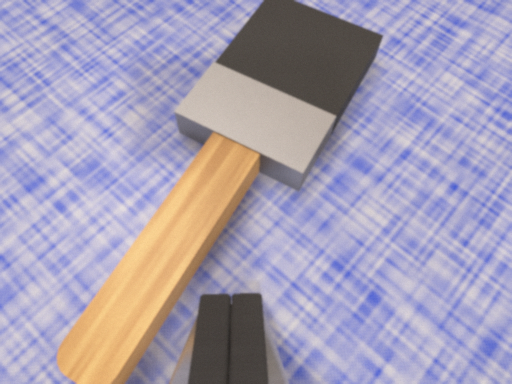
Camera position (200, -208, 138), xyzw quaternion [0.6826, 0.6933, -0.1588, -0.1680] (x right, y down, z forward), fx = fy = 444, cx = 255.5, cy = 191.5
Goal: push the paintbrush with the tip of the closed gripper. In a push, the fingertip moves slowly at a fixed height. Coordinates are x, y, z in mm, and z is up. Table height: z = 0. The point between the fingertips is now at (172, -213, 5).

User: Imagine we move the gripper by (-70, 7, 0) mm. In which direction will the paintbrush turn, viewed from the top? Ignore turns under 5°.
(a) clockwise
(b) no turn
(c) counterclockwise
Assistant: b
